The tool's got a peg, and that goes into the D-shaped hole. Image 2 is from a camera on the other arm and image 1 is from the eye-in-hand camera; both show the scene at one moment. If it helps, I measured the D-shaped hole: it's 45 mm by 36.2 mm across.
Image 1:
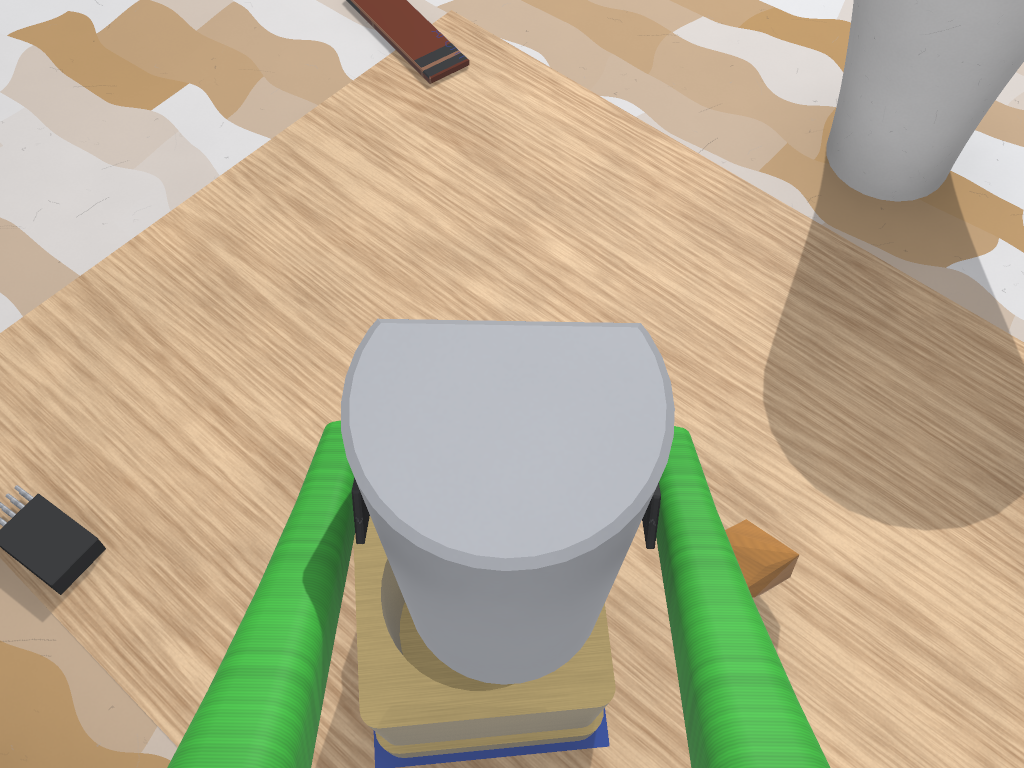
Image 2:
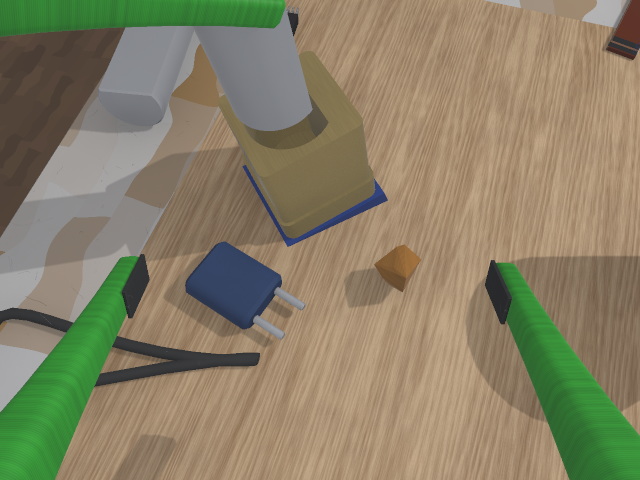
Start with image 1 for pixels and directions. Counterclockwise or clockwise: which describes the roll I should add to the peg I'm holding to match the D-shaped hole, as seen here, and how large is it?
Counterclockwise, 6°.

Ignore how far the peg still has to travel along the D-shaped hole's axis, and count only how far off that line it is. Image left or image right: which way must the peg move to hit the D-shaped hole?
Image left

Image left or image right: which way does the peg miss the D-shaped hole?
Image right

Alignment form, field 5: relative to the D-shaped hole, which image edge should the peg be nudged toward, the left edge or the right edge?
Left edge

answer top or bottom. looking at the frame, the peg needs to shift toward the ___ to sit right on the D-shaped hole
top

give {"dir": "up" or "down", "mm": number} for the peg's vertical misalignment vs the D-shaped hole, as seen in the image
{"dir": "down", "mm": 3}
